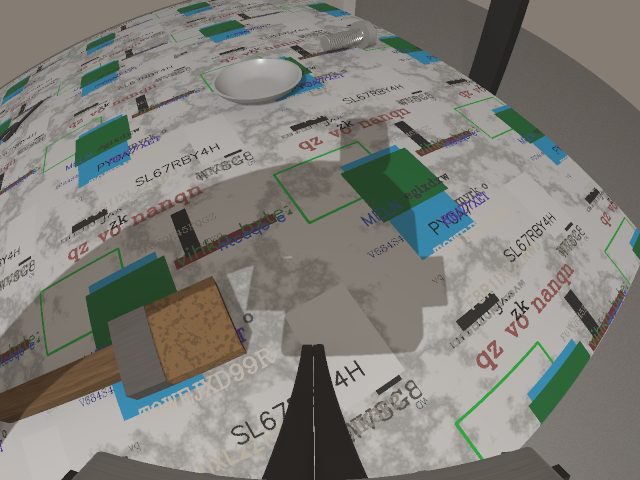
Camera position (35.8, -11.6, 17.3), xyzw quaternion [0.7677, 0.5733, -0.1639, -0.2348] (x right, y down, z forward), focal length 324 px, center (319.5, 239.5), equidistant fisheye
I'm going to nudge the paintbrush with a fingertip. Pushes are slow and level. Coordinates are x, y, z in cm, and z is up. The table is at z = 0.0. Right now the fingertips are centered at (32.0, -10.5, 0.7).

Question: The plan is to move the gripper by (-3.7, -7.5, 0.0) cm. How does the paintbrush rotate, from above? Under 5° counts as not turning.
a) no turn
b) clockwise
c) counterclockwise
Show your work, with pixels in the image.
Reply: The push goes from (313, 352) to (167, 319).
In the image, it goes mostly left.
The center of mass is at (116, 363).
The push's line passes above the center of mass.
Pushing left, above the center of mass, turns it counterclockwise.
Answer: c
